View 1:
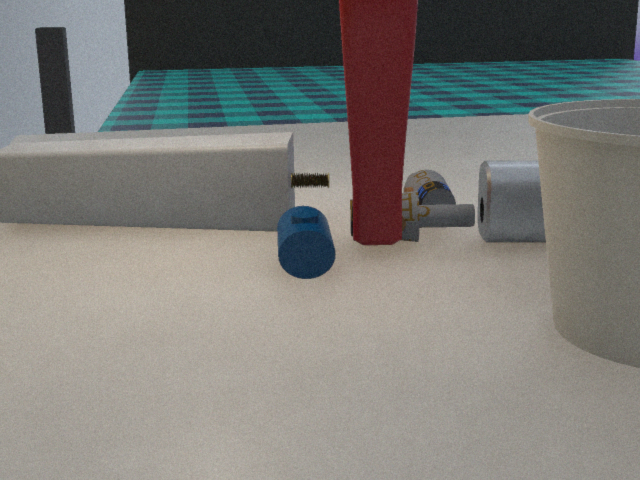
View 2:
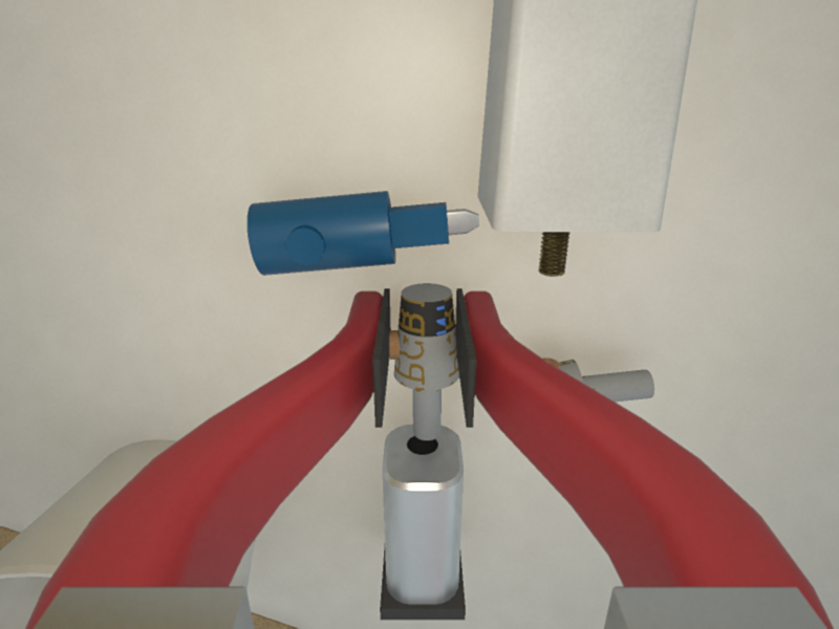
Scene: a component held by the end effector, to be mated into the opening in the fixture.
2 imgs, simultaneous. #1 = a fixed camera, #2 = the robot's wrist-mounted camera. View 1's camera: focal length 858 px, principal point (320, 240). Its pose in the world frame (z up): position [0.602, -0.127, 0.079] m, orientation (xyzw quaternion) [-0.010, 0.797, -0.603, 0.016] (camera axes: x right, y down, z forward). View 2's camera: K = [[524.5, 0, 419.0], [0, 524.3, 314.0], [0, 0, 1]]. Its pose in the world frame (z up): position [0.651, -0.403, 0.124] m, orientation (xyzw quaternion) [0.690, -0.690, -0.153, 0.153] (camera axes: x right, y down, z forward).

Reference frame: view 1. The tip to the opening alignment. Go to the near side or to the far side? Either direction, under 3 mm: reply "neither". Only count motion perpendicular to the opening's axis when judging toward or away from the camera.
neither

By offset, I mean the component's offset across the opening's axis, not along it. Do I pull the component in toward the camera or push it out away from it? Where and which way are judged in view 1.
Pull it in toward the camera, 2 mm.

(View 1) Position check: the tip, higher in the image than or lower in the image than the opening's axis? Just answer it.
lower

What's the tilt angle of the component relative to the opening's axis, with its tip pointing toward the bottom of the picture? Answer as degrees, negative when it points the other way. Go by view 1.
-1
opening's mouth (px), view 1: (481, 210)
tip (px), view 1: (473, 215)
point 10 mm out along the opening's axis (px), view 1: (451, 210)
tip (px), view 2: (427, 432)
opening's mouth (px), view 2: (422, 444)
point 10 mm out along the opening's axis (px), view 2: (422, 413)
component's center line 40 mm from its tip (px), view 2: (426, 295)
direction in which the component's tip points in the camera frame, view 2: [0.01, 0.91, 0.41]
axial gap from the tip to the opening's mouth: 2 mm
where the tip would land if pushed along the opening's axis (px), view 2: (427, 439)
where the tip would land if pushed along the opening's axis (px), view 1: (481, 215)
